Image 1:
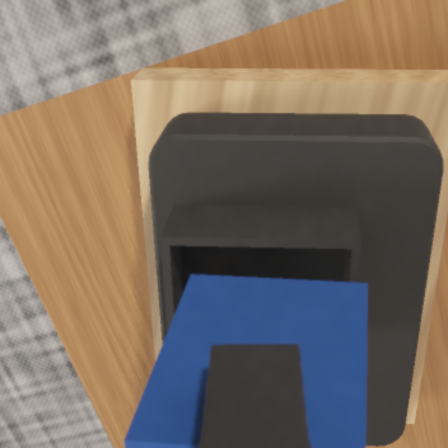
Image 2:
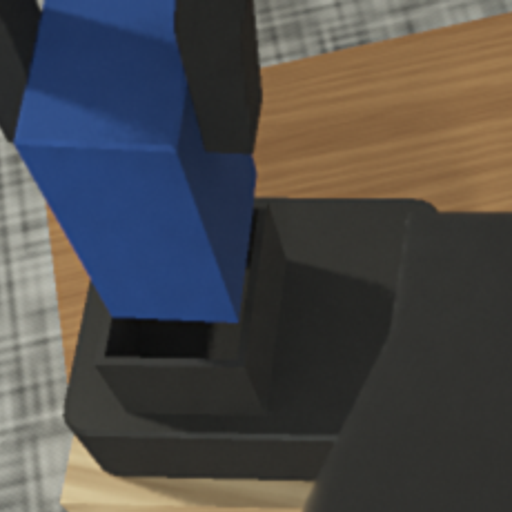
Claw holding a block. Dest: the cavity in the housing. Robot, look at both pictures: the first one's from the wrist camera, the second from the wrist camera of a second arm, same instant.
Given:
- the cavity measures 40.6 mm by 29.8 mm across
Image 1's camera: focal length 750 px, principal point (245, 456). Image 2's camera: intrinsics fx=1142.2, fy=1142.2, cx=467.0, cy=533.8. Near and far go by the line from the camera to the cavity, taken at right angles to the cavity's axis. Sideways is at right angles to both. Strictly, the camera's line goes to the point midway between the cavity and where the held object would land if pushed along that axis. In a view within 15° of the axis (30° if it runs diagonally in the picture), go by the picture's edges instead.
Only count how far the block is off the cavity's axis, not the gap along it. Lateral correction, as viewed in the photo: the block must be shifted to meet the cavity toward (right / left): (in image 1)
Left
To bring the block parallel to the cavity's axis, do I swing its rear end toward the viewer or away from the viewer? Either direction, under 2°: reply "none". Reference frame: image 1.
Toward
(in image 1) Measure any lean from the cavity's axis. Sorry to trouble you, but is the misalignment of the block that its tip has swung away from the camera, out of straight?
No
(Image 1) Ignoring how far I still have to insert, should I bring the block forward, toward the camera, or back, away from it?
I should bring it forward.
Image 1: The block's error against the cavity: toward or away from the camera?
Away
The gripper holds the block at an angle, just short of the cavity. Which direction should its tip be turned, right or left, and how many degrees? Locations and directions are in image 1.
Left, 4 degrees
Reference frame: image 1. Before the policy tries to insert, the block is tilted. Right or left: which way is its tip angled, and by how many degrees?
Right, 4 degrees
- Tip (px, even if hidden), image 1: (277, 332)
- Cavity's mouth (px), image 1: (259, 308)
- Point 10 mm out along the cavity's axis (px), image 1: (257, 328)
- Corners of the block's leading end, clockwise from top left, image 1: (195, 276), (363, 284), (353, 384), (201, 374)
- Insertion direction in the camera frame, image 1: [0.06, -0.60, 0.80]
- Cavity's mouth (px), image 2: (183, 281)
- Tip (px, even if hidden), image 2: (187, 245)
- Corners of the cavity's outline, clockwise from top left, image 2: (133, 207), (258, 208), (236, 359), (104, 357)
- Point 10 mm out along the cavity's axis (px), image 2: (170, 254)
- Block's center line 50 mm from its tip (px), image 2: (125, 91)
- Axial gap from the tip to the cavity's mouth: 7.2 mm
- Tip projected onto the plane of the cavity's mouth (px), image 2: (195, 264)
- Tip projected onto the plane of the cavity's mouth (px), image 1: (278, 318)
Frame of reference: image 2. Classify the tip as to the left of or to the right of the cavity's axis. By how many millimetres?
Right, 4.1 mm
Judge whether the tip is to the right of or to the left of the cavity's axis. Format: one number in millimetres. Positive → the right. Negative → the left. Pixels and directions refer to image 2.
4.1
